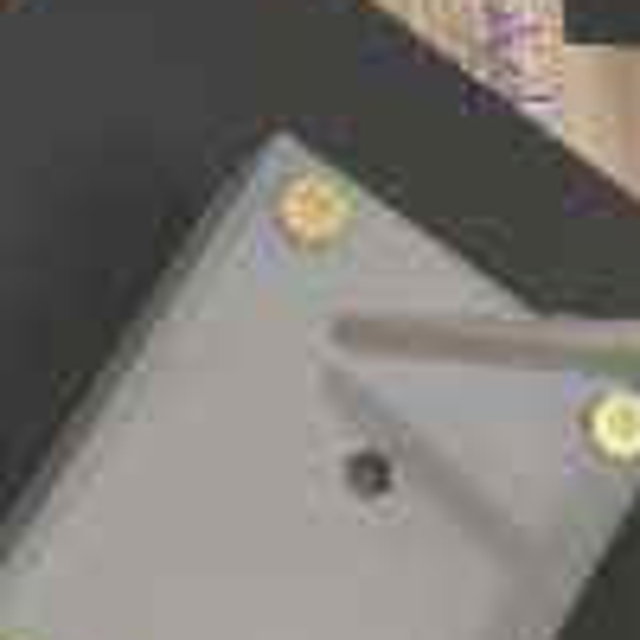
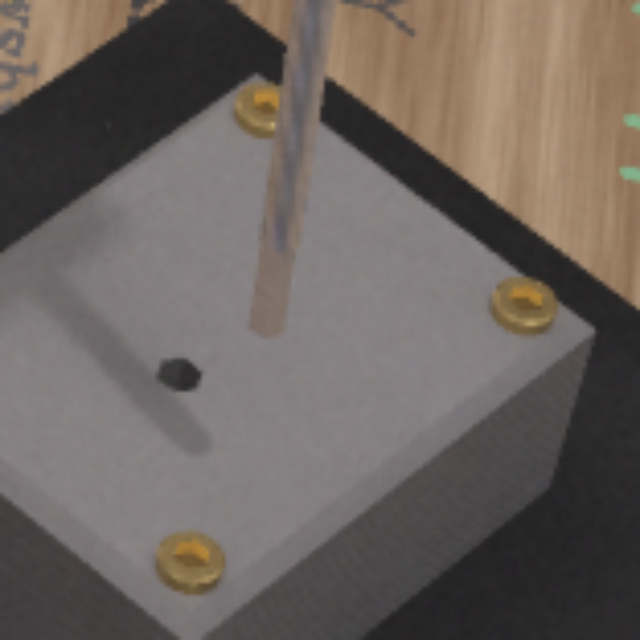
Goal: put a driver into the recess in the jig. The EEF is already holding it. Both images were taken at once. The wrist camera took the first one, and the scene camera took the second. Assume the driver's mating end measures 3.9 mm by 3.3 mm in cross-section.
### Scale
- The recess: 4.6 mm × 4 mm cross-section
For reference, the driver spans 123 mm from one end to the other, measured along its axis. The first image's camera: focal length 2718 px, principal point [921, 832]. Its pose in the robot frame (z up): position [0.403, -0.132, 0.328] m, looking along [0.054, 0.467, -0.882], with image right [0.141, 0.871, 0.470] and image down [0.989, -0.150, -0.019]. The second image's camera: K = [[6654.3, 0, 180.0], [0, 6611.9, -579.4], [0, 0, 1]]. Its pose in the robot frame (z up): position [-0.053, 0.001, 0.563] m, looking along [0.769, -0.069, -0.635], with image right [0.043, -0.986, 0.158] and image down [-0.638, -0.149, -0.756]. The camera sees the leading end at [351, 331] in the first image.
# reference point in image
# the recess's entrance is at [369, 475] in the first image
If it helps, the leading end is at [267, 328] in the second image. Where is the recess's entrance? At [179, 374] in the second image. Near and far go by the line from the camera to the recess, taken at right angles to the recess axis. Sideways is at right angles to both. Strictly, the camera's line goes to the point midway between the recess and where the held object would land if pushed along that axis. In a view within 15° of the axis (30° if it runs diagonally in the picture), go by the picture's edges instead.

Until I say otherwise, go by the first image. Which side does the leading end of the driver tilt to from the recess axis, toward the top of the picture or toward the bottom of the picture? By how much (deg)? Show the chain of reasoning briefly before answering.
Leading end at [351, 331]
50 mm back along its center line: [617, 348]
If it were straight, that would be at [564, 195]
The difference has a component of 159.7 px toward the bottom of the picture
At about 15.28 px/mm, that's 159.7 / 15.28 = 10.5 mm
Its rear end leans asin(10.5 / 50) = 12° that way, so its leading end points toward the top of the picture
Answer: up, 12°
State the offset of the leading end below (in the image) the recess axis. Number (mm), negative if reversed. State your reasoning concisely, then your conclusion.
Leading end at [351, 331], recess at [369, 475]
Gap along the axis ≈ 18.9 mm
Pushed straight in, it lands at [291, 369]
Its miss has a component of 130.0 px toward the top of the picture
Scale that way ≈ 11.46 px/mm
Offset = 130.0 / 11.46 = 11.3 mm
Answer: -11.3
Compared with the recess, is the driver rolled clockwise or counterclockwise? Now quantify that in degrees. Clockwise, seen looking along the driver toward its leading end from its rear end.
Unclear from this view: probably between 22° clockwise and 7° counterclockwise. A closer look or another angle would help.
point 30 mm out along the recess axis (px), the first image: [477, 425]
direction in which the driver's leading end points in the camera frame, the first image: [-0.53, -0.18, 0.83]
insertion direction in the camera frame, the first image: [-0.47, 0.02, 0.88]
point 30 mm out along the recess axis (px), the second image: [230, 160]
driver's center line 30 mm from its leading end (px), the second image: [306, 60]
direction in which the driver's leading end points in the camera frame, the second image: [-0.11, 0.88, 0.47]
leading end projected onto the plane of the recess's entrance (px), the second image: [233, 460]
